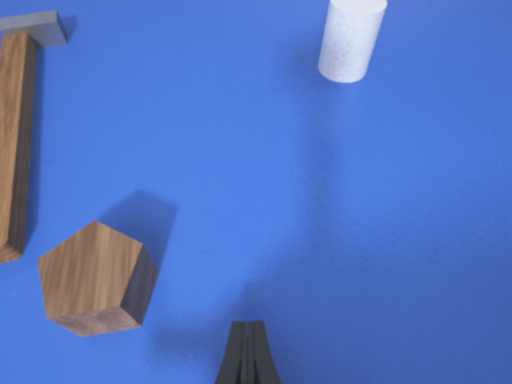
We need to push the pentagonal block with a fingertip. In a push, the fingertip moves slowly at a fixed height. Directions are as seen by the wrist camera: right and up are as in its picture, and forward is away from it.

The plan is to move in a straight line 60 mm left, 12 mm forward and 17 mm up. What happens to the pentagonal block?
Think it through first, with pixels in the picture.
The push goes from (247, 336) to (121, 288).
In the picture, it goes mostly left.
The center of mass is at (102, 281).
The push's line passes through the center of mass.
Pushing left, through the center of mass, slides it with almost no turn.
Answer: It slides along with almost no turn.
